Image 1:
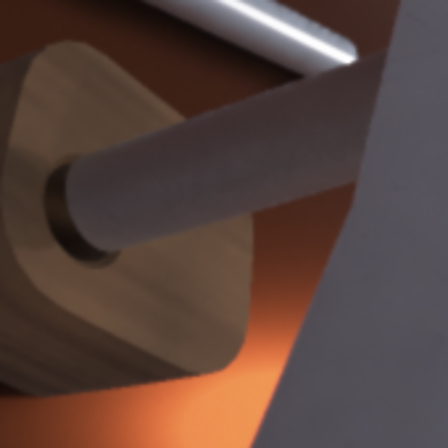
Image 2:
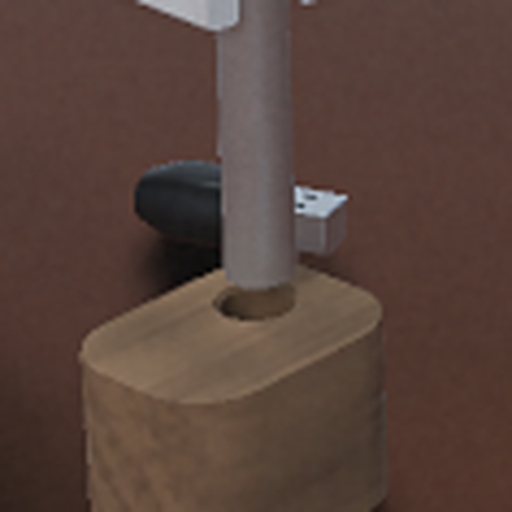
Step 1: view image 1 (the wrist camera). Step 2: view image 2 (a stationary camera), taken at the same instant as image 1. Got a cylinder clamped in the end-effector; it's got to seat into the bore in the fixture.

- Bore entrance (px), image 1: (86, 211)
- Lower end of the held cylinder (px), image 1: (100, 202)
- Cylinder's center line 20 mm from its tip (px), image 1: (257, 153)
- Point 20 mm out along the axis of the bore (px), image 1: (234, 169)
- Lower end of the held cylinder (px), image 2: (260, 271)
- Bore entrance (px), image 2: (257, 300)
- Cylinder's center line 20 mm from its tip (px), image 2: (256, 142)
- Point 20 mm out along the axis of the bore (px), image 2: (250, 169)
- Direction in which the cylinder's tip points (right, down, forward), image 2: [-0.01, 0.95, 0.30]
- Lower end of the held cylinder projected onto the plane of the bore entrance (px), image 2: (261, 295)
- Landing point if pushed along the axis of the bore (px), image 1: (75, 209)
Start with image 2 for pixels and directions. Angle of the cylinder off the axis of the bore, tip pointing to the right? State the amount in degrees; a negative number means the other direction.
-1
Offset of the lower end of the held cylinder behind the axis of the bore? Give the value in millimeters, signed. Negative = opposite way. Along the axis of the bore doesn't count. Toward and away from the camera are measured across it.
1.4
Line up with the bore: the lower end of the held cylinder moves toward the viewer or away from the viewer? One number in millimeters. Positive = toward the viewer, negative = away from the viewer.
1.4
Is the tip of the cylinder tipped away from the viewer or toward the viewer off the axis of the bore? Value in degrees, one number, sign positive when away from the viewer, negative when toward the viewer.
2
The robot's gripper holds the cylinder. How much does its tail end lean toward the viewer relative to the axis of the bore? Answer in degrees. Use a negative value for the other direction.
2
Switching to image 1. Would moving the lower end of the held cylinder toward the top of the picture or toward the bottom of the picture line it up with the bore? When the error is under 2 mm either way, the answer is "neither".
neither
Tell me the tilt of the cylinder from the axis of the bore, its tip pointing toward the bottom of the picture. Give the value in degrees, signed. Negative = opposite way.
1
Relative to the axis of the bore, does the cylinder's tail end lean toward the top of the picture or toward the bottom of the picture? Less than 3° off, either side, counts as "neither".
neither
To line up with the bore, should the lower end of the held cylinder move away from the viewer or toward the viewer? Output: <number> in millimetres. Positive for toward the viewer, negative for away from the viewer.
-1.5
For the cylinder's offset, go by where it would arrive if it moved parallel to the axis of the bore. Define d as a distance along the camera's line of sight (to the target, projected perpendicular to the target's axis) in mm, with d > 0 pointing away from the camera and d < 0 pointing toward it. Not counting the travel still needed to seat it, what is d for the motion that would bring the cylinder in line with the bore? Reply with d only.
1.5
